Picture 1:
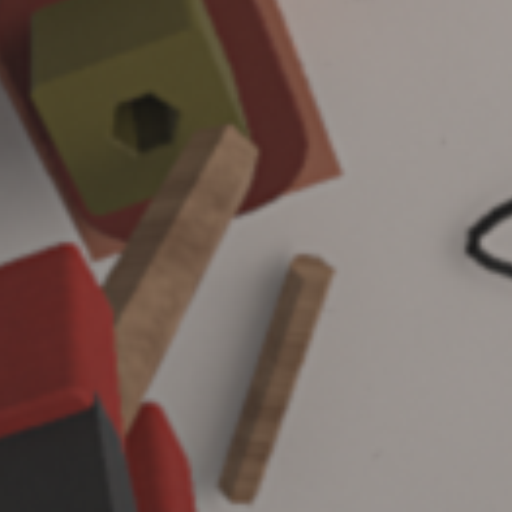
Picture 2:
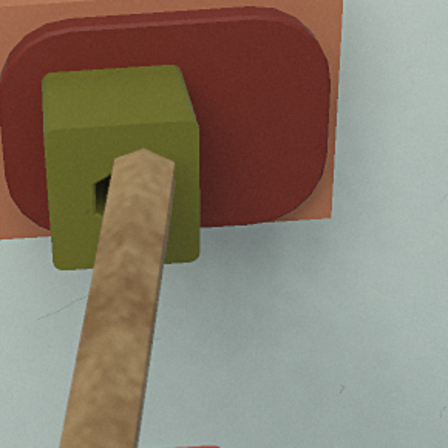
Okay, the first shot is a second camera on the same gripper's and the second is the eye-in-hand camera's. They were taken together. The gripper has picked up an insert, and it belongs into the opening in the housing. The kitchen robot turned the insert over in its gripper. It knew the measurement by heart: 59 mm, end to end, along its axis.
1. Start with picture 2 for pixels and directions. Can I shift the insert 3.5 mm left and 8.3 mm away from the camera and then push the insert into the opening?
Not yet. Swing the insert's tail end 15° right and 17° towards the camera, pivoting on its tip. Then make that move, and push it straight in.
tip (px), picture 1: [223, 156]
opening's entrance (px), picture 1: [144, 125]
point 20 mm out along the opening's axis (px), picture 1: [158, 217]
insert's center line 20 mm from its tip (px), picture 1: [177, 238]
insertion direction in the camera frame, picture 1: [-0.02, -0.47, 0.88]
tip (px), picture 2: [145, 172]
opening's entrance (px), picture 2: [124, 198]
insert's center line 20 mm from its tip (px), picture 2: [125, 289]
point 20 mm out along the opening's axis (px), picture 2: [135, 272]
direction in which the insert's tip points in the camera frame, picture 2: [0.18, -0.72, 0.67]
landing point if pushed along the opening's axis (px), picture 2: [139, 143]
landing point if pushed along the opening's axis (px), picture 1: [213, 117]

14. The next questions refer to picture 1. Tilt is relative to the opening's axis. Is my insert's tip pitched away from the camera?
Yes.

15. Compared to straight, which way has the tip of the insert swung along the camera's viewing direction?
Away from the camera
